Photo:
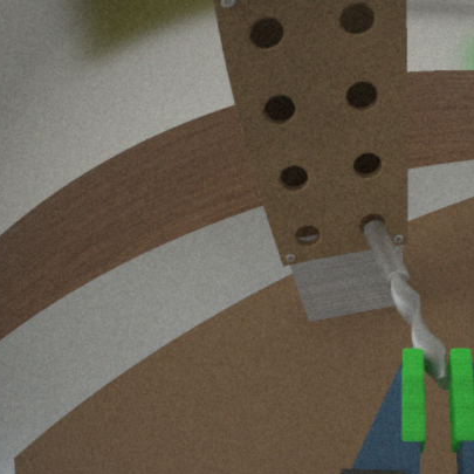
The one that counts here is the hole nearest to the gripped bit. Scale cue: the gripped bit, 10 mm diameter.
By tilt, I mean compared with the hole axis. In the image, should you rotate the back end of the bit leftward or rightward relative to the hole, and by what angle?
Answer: Leftward, 6°

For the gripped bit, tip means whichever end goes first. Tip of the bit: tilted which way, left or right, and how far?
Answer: 6° to the left

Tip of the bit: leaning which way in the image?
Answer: Left
